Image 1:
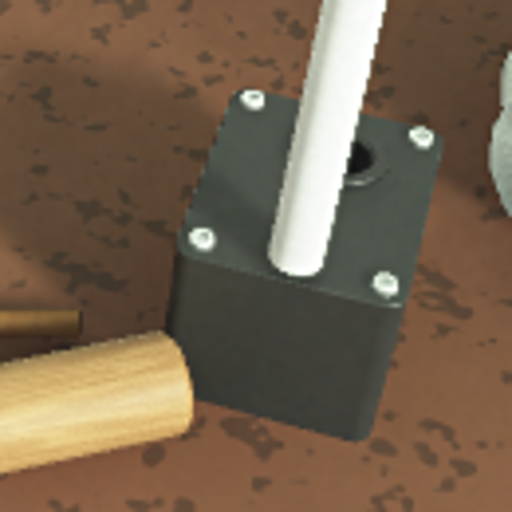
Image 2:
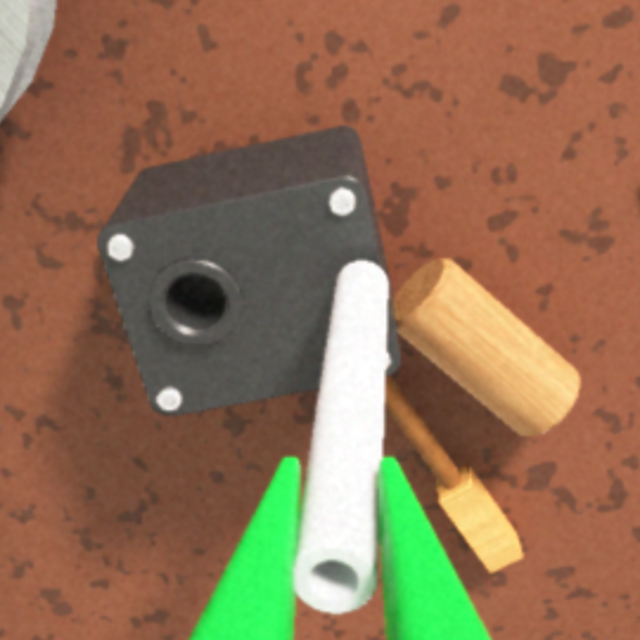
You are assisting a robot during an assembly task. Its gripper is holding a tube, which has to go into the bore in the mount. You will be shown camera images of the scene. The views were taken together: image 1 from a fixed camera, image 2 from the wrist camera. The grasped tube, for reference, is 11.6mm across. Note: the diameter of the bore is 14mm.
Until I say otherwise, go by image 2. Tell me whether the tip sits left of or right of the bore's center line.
right
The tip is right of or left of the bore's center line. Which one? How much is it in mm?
37 mm right
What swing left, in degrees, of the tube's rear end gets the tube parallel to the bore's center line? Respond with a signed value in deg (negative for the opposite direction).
-4
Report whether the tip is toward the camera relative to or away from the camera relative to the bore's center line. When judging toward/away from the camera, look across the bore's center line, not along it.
toward
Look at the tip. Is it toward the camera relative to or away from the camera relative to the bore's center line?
toward
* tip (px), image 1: [295, 257]
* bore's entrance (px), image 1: [341, 152]
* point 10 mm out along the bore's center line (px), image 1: [348, 119]
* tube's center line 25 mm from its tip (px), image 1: [315, 168]
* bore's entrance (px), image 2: [195, 304]
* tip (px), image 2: [361, 285]
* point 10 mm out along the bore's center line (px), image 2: [189, 323]
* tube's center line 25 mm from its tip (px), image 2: [357, 333]
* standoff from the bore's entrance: 1 mm
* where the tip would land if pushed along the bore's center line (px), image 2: [361, 284]
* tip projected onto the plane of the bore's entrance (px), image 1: [294, 258]
